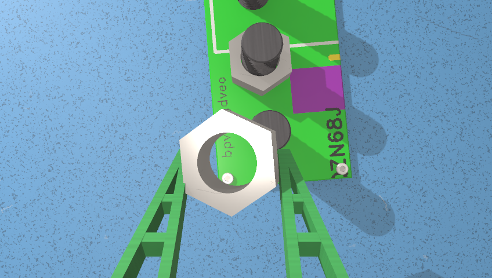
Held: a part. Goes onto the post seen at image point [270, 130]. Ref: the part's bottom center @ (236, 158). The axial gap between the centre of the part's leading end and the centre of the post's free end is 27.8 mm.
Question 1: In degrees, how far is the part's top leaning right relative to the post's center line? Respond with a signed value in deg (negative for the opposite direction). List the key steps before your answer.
Bottom at (236, 158)
10 mm back along its center line: (230, 161)
If it were straight, that would be at (235, 158)
The difference has a component of 4.6 px left
At about 2.79 px/mm, that's 4.6 / 2.79 = 1.6 mm
Its top leans asin(1.6 / 10) = 9° that way, so its bottom points right
Final answer: -9

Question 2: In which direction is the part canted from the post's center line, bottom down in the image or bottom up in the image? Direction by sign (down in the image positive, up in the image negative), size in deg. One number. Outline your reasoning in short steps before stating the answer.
Bottom at (236, 158)
10 mm back along its center line: (230, 161)
If it were straight, that would be at (235, 158)
The difference has a component of 2.4 px down in the image
At about 2.79 px/mm, that's 2.4 / 2.79 = 0.9 mm
Its top leans asin(0.9 / 10) = 5° that way, so its bottom points up in the image
Final answer: -5

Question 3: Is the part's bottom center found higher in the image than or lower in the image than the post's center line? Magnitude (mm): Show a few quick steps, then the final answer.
Bottom at (236, 158), post at (270, 130)
Gap along the axis ≈ 27.8 mm
Pushed straight on, it lands at (237, 158)
Its miss has a component of 28.1 px down in the image
Scale that way ≈ 2.19 px/mm
Offset = 28.1 / 2.19 = 12.8 mm
Final answer: Lower, 12.8 mm

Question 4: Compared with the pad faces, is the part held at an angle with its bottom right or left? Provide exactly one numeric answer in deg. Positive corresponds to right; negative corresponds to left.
9

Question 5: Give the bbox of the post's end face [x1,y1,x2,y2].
[250, 111, 289, 150]

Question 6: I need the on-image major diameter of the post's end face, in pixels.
40 px

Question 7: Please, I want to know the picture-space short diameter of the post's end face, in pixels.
39 px

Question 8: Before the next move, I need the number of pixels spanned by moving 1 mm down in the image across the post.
2.2

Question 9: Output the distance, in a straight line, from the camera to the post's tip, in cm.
17.8 cm

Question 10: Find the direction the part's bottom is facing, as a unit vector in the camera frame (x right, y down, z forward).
[0.16, -0.03, 0.99]
